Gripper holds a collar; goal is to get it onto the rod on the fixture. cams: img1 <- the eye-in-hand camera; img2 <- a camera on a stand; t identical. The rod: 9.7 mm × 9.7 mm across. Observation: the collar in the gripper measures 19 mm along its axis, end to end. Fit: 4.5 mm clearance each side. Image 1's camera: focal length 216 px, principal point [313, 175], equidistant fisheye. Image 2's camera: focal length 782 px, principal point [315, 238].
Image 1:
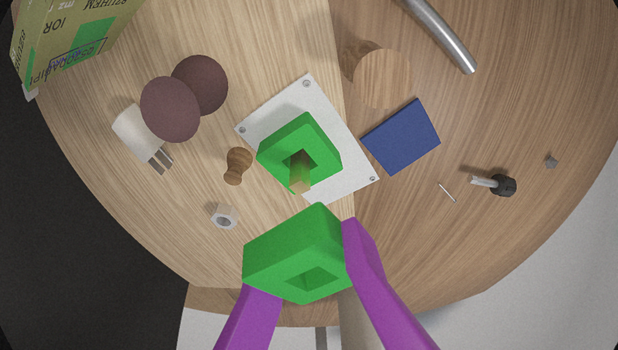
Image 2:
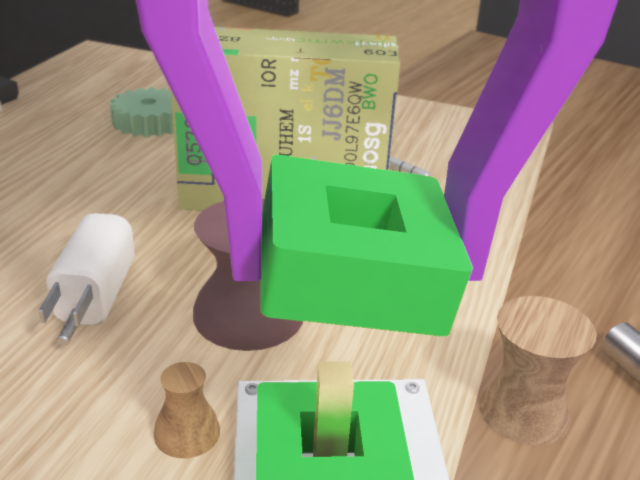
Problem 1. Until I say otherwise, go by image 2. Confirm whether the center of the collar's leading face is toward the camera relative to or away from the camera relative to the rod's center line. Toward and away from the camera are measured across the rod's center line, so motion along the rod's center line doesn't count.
Toward
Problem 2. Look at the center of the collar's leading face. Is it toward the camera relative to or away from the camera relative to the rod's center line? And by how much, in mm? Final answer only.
4.6 mm toward
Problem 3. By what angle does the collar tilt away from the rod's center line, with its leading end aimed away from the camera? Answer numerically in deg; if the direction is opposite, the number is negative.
-1.5
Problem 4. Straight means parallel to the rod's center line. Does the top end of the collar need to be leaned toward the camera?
Yes
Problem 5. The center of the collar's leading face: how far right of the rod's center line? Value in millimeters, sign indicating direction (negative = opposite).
1.5
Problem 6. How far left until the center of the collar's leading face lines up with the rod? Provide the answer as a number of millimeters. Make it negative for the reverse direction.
1.5
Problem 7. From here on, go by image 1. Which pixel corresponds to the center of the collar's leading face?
[306, 246]
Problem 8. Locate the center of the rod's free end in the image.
[299, 188]
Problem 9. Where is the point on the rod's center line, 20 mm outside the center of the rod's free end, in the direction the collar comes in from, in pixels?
[299, 213]
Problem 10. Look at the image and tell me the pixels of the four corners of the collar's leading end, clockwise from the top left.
[241, 245], [319, 199], [364, 244], [298, 276]
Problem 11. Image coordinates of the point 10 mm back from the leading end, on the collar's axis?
[309, 263]
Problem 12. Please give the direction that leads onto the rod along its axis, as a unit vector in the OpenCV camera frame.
[-0.04, -0.65, 0.76]
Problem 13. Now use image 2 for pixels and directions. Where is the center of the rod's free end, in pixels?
[335, 372]
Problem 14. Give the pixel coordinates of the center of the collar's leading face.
[348, 272]
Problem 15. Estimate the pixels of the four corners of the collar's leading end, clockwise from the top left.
[260, 215], [419, 235], [451, 338], [260, 317]
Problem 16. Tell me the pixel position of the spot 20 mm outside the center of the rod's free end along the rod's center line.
[339, 319]
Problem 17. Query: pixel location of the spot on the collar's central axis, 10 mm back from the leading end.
[356, 239]
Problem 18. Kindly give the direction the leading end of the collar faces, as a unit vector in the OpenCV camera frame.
[-0.18, 0.84, 0.52]
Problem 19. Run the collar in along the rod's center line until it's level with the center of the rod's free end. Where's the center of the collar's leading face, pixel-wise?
[340, 384]
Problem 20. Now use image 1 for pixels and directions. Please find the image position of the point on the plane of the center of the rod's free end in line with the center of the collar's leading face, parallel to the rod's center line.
[305, 192]
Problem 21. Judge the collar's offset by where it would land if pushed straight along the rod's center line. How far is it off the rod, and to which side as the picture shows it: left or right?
3.5 mm to the right
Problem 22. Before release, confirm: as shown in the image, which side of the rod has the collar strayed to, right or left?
Right
